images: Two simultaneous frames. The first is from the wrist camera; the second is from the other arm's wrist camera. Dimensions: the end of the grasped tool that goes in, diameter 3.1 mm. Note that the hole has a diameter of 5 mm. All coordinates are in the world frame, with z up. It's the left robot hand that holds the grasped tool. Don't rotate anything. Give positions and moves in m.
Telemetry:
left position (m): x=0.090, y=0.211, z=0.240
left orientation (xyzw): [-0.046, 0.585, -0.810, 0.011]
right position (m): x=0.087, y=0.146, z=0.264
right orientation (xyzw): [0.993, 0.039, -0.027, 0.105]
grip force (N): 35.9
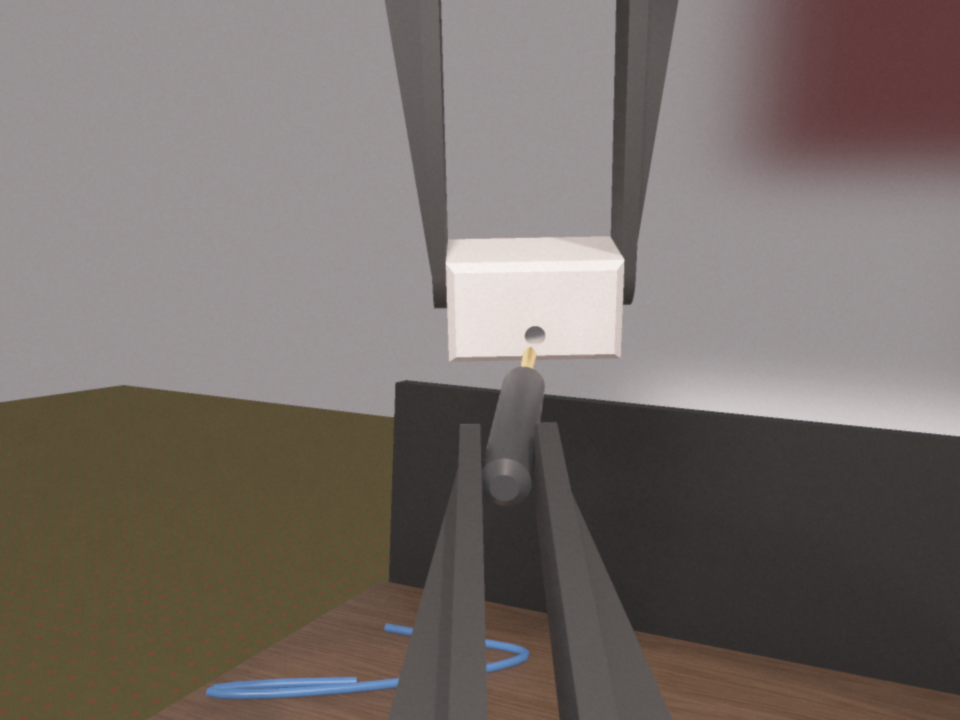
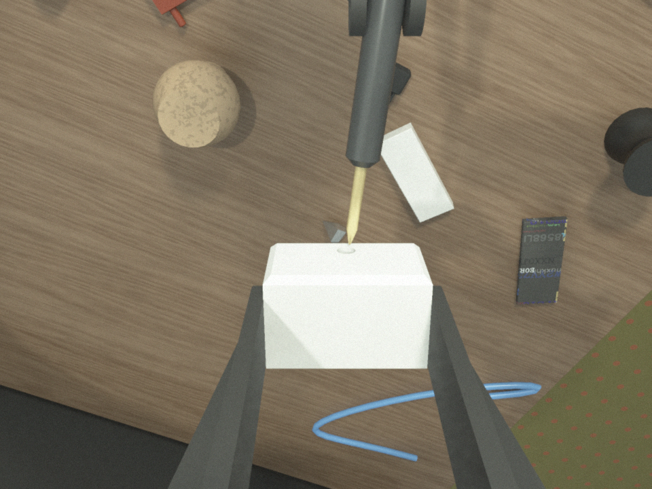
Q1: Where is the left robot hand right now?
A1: x=0.090, y=0.211, z=0.240
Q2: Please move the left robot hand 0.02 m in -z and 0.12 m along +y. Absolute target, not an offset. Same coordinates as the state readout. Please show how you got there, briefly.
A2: Now at x=0.090, y=0.211, z=0.240
Move by x=0.000, y=0.120, z=-0.020
x: 0.090 + 0.000 = 0.090
y: 0.211 + 0.120 = 0.331
z: 0.240 - 0.020 = 0.220
So: x=0.090, y=0.331, z=0.220
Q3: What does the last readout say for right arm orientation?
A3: [0.993, 0.039, -0.027, 0.105]
